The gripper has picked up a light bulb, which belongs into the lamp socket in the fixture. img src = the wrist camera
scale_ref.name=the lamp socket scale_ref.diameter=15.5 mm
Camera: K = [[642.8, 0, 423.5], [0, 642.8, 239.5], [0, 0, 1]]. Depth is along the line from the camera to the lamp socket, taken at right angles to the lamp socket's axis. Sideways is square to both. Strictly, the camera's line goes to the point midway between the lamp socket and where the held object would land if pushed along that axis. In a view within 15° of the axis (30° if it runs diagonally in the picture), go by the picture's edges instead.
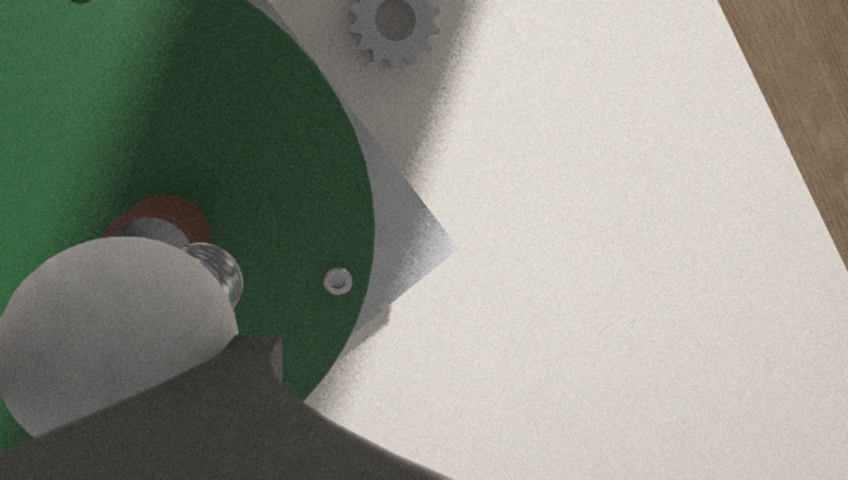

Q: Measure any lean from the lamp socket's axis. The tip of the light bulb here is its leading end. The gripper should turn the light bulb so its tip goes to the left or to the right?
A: So the tip goes to the left.
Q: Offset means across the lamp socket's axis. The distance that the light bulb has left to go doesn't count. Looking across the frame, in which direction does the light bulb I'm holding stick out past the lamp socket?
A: To the right.
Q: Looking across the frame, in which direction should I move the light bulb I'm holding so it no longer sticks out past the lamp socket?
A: To the left.
